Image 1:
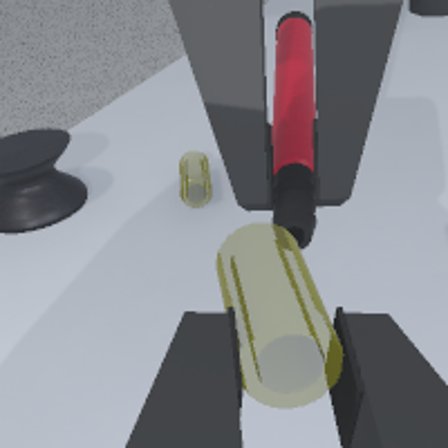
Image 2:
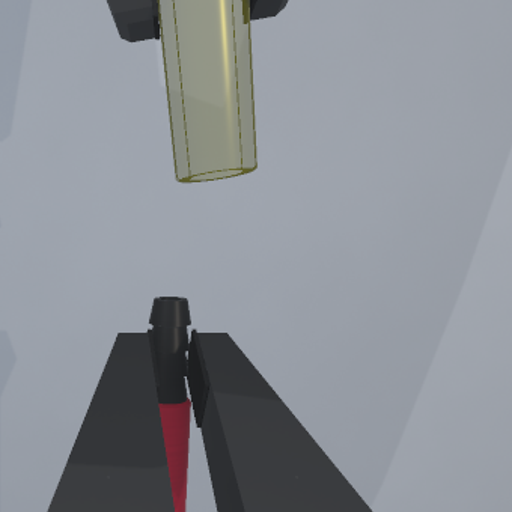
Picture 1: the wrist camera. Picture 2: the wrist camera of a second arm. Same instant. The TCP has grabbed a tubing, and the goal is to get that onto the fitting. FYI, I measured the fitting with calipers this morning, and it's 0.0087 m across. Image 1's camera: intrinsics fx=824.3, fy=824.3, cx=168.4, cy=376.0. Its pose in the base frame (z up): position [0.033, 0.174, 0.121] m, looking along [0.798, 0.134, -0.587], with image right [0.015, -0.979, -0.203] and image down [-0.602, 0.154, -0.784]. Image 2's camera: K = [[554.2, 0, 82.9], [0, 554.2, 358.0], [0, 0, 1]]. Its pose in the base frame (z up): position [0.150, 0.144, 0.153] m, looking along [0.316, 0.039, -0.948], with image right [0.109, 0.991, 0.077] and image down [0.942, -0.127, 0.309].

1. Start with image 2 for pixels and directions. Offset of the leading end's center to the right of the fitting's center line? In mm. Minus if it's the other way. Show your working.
Leading end at (215, 175), fitting at (170, 298)
Gap along the axis ≈ 23.1 mm
Pushed straight on, it lands at (208, 306)
Its miss has a component of 38.2 px to the right
Scale that way ≈ 5.25 px/mm
Offset = 38.2 / 5.25 = 7.3 mm
Answer: +7.3
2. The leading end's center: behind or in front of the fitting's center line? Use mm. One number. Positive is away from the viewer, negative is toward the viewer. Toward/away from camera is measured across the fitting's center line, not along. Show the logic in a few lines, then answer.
Image 2: leading end at (215, 175), fitting at (170, 298)
Image 1: leading end at (258, 261), fitting at (294, 236)
Let g be the gap along the axis, d the offset away from image 2's camera, and s the offset to the right in image 2
s ≈ 7.3 mm
In image 2 it looks 21.7 mm out along the axis: 0.99 g + 0.13 d = 21.7
In image 1 it looks 3.9 mm out along the axis: 0.54 g + 0.83 d - 0.13 s = 3.9
Solving: g = 23.1 mm, d = -9.2 mm
Answer: -9.2
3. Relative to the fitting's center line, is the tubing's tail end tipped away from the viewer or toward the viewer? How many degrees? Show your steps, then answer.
If it were straight, the tubing would be seen about 94° from end-on
It's seen about 83° from end-on
Its tail end leans 94 - 83 = 11° toward the viewer, so its leading end points away from the viewer
Answer: 11° toward
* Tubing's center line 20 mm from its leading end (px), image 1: (276, 319)
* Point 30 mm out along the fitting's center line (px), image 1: (294, 336)
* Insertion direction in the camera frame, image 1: [0.11, -0.67, 0.73]
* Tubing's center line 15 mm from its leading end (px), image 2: (208, 80)
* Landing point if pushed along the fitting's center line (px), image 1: (262, 190)
